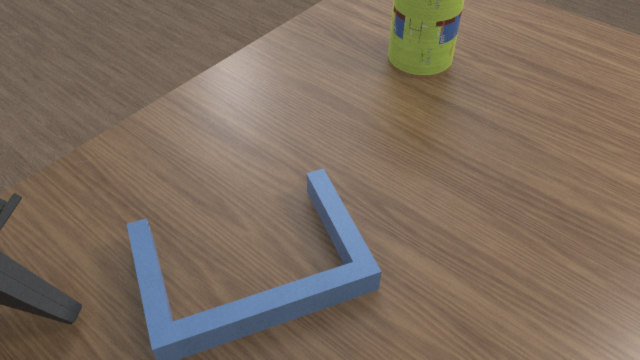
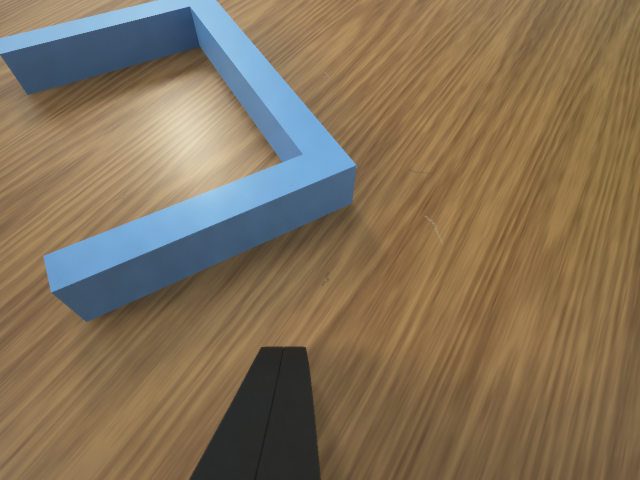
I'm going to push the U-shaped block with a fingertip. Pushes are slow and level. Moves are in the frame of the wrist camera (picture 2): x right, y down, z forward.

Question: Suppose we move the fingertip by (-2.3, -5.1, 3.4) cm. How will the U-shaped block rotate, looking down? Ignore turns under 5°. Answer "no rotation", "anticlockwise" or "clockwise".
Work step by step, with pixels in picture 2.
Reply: The push goes from (283, 351) to (233, 198).
In picture 2, it goes mostly up.
The center of mass is at (197, 103). Projected to the push's height, it's at (200, 112).
The push's line passes through the center of mass.
Pushing up, through the center of mass, slides it with almost no turn.
Answer: no rotation
